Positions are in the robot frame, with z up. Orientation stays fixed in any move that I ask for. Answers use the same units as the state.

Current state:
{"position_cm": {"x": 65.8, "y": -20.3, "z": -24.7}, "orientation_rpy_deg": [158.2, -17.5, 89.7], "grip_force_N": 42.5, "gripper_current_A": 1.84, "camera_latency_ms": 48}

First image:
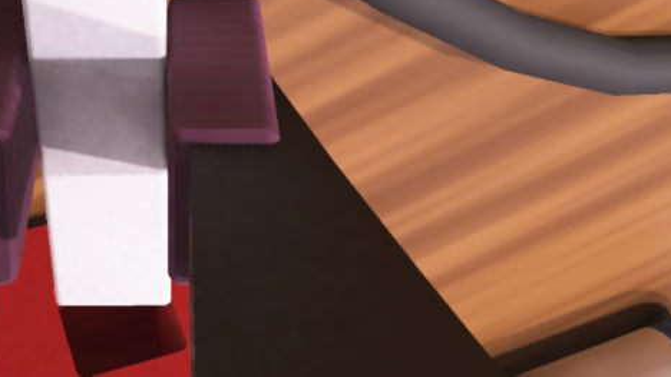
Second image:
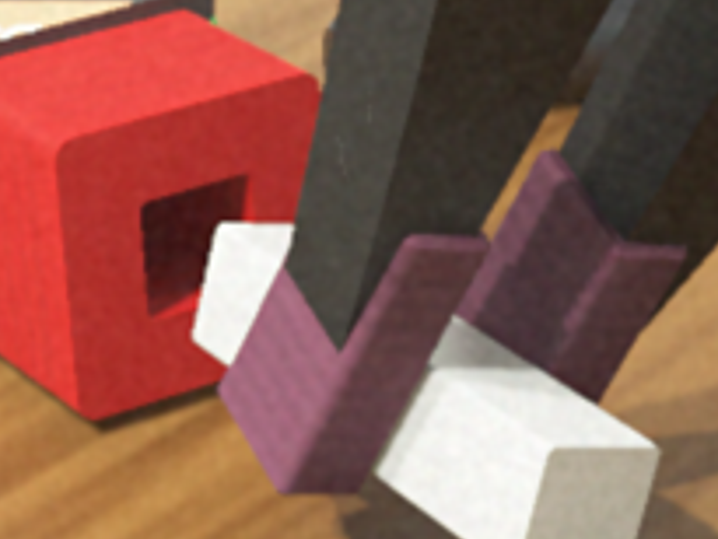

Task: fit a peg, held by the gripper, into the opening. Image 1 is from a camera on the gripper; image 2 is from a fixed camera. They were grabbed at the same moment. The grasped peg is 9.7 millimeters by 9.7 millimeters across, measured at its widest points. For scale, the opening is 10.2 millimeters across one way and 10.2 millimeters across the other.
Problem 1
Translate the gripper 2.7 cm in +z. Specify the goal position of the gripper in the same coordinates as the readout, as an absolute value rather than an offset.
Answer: {"x": 65.8, "y": -20.3, "z": -22.0}
